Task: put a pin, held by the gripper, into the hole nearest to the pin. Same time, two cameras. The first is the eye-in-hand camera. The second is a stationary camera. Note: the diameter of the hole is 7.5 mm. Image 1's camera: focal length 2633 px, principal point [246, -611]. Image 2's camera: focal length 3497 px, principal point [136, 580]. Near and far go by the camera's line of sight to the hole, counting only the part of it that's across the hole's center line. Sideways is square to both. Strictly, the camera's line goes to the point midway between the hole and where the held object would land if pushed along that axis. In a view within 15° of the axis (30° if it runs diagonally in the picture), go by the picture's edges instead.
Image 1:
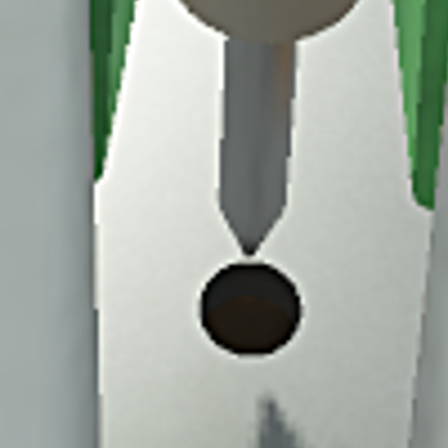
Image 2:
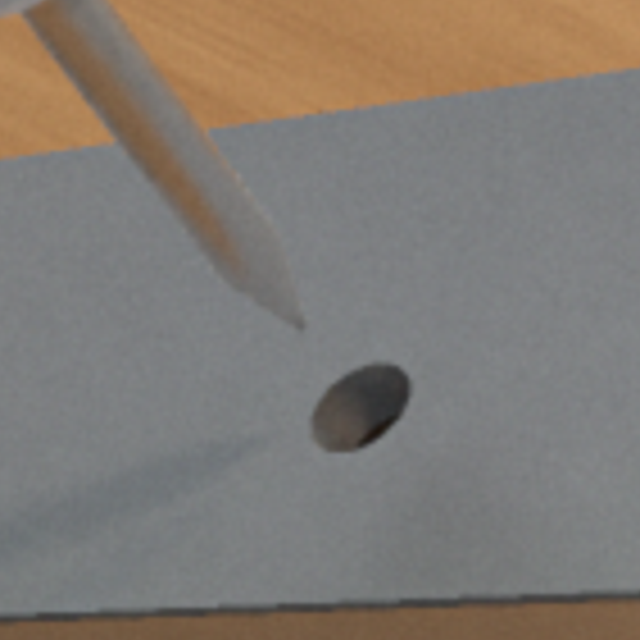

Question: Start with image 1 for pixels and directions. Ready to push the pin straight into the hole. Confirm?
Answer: Yes. It's lined up and straight, so slide it straight in.
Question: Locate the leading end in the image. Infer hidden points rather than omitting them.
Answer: [248, 253]
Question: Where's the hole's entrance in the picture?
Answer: [250, 308]
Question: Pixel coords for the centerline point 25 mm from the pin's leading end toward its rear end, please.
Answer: [261, 50]
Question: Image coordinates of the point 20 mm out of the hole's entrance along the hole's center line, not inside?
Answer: [260, 160]
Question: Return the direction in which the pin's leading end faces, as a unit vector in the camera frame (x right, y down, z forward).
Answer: [-0.03, 0.74, 0.67]
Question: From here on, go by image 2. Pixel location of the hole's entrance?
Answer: [360, 407]
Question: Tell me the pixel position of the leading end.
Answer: [302, 326]
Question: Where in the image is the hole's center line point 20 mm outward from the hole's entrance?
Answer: [207, 206]
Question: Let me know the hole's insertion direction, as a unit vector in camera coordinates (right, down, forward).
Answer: [0.51, 0.59, 0.62]
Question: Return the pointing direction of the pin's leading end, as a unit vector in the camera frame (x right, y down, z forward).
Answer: [0.51, 0.59, 0.63]
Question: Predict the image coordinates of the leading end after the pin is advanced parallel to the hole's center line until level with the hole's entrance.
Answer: [360, 403]
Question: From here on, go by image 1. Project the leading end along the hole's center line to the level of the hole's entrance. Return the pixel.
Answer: [245, 309]
